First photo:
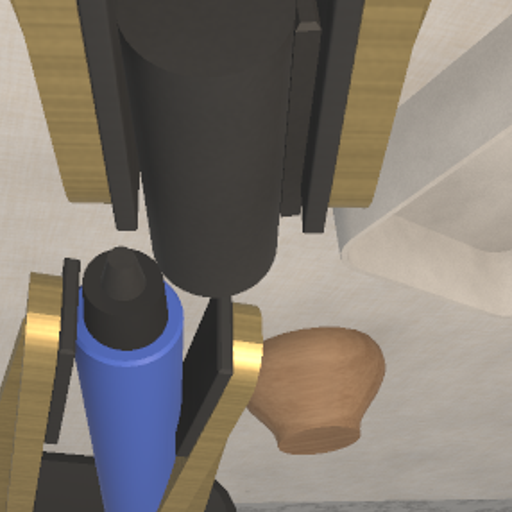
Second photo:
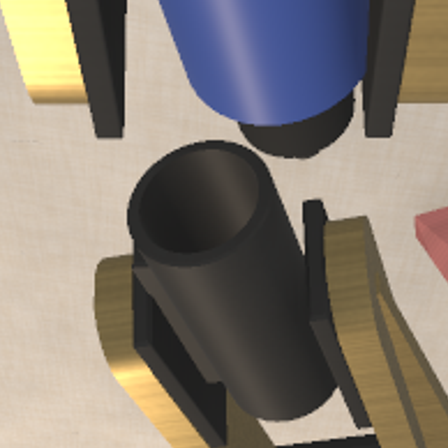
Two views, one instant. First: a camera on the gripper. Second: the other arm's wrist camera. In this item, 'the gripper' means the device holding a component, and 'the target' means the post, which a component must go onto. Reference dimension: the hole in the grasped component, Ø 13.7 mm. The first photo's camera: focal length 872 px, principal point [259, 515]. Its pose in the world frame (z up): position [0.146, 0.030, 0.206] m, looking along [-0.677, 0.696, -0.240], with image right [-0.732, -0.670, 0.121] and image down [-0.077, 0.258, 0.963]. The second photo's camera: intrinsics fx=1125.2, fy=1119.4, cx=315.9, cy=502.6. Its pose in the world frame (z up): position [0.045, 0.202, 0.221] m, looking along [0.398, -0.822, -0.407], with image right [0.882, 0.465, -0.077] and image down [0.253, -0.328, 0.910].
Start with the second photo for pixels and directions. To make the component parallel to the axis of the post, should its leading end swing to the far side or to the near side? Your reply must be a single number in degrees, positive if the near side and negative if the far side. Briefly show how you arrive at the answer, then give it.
Leading end at [198, 200]
30 mm back along its center line: [270, 339]
If it were straight, that would be at [254, 329]
The difference has a component of 14.8 px to the near side
At about 6.56 px/mm, that's 14.8 / 6.56 = 2.3 mm
Its rear end leans asin(2.3 / 30) = 4° that way, so its leading end points to the far side
Answer: 4

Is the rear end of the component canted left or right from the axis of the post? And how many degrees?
3° right
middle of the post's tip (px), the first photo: [121, 257]
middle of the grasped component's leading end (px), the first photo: [214, 243]
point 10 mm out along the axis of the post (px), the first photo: [117, 209]
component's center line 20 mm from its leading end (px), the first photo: [210, 139]
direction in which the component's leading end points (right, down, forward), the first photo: [-0.03, 0.29, 0.96]
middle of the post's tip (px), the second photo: [305, 143]
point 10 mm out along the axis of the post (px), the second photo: [319, 199]
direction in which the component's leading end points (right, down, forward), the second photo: [-0.22, -0.37, -0.90]
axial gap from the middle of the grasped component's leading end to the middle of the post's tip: 5.6 mm
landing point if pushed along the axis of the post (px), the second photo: [184, 169]
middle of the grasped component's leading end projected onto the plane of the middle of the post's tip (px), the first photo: [212, 269]

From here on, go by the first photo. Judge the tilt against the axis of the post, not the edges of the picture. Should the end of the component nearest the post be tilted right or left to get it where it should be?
left
